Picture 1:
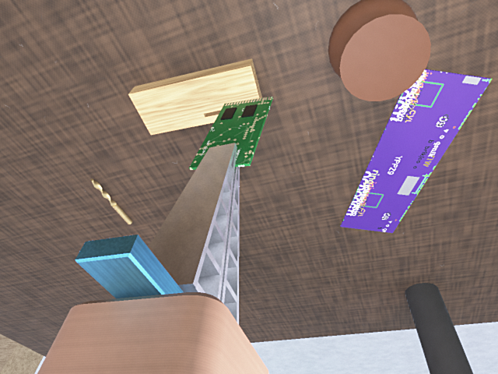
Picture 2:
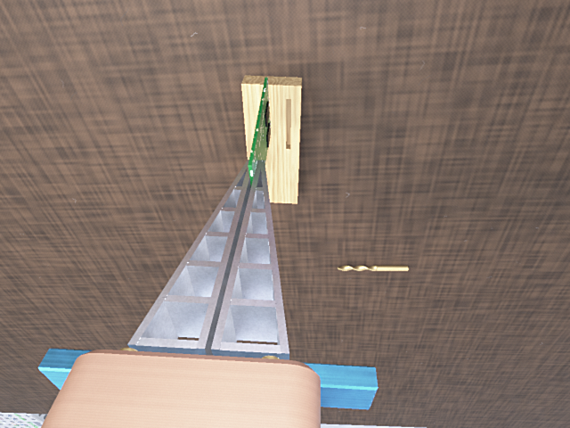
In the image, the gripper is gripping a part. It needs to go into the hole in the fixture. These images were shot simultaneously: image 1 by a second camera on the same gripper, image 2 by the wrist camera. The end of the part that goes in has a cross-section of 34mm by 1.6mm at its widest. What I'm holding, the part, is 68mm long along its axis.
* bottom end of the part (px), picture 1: (248, 100)
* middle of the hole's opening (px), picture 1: (226, 110)
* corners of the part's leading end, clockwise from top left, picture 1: (224, 103), (272, 96), (273, 98), (225, 105)
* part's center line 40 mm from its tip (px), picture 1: (232, 135)
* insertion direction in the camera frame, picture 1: [0.05, -0.66, 0.75]
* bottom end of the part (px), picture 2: (268, 104)
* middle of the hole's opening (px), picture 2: (288, 125)
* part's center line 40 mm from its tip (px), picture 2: (260, 151)
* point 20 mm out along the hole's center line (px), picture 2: (286, 141)
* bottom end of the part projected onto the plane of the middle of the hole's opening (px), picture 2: (270, 93)
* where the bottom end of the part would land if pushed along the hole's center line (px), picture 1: (249, 91)

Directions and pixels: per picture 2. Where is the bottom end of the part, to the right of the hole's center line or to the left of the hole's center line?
left

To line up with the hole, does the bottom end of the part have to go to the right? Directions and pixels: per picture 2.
yes

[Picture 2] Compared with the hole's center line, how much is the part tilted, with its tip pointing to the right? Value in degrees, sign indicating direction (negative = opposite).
-2

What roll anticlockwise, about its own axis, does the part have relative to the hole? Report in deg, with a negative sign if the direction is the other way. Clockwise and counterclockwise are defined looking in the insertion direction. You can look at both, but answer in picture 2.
1

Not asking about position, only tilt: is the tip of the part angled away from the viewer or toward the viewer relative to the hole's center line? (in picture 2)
toward

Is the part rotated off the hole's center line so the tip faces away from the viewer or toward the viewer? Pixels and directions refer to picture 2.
toward

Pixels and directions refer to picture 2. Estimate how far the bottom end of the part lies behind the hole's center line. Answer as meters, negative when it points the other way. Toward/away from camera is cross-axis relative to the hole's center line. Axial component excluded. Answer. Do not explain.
-0.0185

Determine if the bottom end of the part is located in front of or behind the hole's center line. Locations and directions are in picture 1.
in front

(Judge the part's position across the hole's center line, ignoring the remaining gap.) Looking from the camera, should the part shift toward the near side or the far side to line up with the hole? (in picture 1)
Far side
